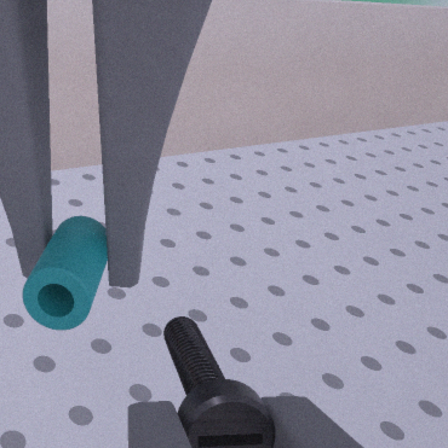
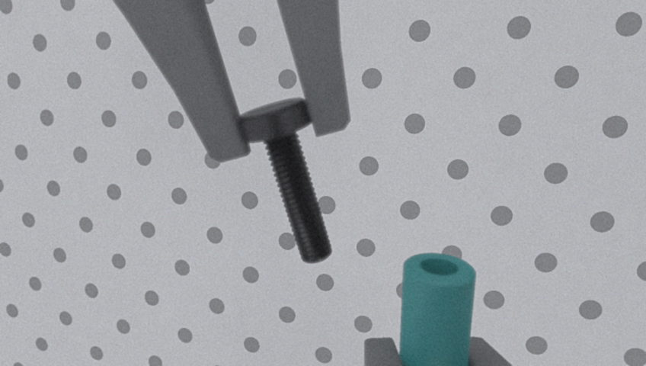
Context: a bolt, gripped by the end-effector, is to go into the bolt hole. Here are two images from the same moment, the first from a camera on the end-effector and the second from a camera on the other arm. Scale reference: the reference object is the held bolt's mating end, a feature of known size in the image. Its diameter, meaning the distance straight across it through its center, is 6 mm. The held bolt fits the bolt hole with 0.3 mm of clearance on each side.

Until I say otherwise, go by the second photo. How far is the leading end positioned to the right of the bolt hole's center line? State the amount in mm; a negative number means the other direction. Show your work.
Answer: Leading end at [317, 254], bolt hole at [438, 266]
Gap along the axis ≈ 0.9 mm
Pushed straight in, it lands at [317, 259]
Its miss has a component of 121.8 px left
Scale that way ≈ 5.65 px/mm
Offset = 121.8 / 5.65 = 21.6 mm
Final answer: -21.6

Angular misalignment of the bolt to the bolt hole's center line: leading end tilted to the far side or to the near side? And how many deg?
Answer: far side, 8 degrees

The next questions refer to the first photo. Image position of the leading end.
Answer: [180, 332]

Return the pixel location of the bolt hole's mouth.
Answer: [55, 300]

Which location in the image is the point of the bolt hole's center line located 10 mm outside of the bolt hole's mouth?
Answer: [40, 332]

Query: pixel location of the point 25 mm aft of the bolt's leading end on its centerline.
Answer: [223, 426]

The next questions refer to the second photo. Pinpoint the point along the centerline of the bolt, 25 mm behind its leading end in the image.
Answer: [276, 123]

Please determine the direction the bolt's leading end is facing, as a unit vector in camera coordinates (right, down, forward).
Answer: [0.26, 0.91, 0.33]

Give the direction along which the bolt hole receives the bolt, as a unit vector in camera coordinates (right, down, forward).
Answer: [0.01, 0.97, 0.24]

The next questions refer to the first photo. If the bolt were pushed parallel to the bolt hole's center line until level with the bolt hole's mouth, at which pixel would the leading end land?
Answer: [181, 329]
